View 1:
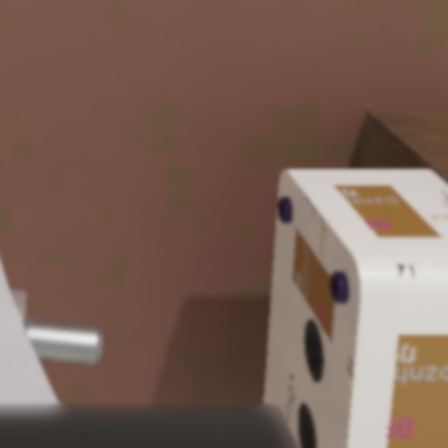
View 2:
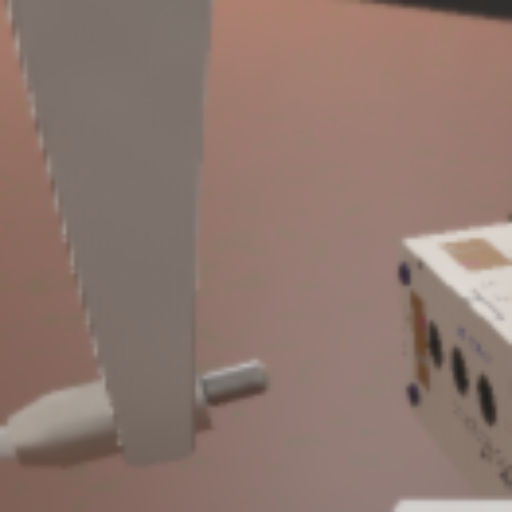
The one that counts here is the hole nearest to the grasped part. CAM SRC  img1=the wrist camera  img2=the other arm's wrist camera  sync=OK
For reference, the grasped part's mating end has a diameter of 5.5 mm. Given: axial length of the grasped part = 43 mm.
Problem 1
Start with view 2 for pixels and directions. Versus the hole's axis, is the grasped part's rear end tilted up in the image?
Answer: No
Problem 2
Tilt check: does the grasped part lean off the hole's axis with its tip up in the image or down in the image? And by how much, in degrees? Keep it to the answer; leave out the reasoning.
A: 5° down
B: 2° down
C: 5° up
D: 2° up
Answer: C
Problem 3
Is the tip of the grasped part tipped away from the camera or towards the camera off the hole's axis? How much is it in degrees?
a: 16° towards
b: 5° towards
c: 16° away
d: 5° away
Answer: b
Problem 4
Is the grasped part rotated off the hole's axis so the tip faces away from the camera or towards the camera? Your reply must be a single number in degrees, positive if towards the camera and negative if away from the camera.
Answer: 5
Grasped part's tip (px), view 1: x=101, y=345
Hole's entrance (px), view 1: x=313, y=350
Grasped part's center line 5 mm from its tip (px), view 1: x=65, y=341
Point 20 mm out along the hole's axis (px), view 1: x=168, y=350
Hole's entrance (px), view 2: x=435, y=345
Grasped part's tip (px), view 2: x=266, y=375
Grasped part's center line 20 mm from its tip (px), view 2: x=149, y=406
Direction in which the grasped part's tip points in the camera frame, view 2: [0.94, -0.25, 0.24]
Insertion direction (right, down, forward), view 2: [0.94, -0.15, 0.32]
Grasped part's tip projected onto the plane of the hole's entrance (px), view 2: x=434, y=346
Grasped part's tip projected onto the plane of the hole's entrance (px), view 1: x=313, y=345
